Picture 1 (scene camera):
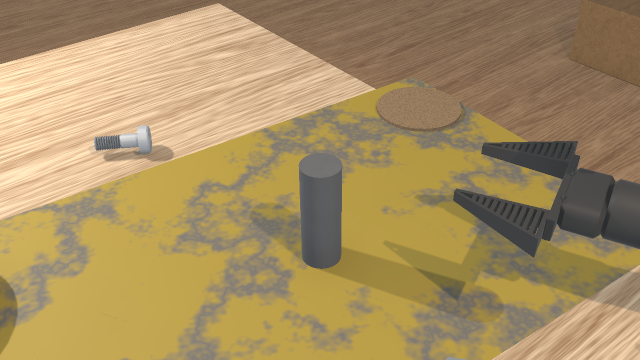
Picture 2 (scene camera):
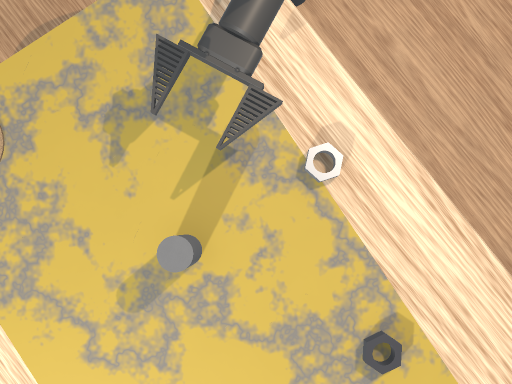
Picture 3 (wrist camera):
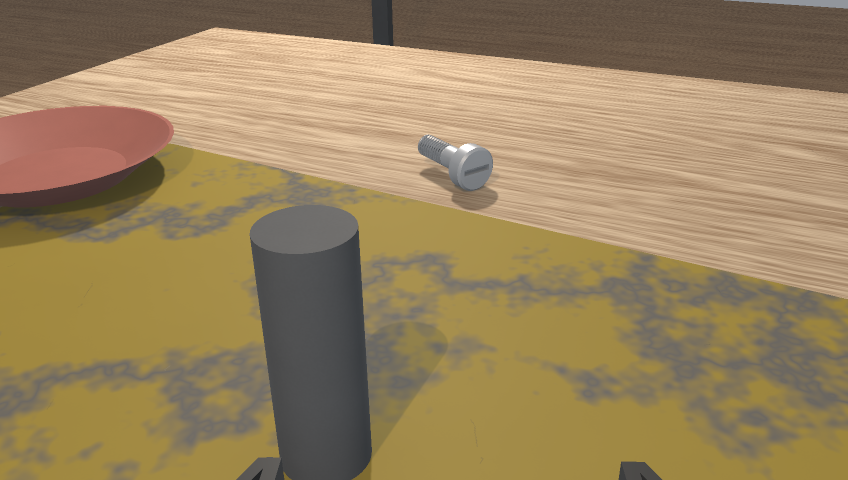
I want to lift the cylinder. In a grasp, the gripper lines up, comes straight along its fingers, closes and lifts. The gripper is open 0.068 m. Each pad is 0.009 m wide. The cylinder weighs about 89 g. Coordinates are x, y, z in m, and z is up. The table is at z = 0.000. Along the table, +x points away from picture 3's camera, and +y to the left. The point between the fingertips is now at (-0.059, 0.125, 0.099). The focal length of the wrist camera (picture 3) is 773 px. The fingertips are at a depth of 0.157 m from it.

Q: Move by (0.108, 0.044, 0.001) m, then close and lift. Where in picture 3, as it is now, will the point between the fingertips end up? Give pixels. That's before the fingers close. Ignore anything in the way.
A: (304, 230)

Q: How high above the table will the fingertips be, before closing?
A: 0.100 m

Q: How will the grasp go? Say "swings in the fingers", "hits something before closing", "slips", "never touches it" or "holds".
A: holds

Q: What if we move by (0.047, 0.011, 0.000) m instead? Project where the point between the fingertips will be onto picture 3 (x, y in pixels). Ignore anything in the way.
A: (402, 340)

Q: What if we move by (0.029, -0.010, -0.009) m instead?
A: (488, 414)
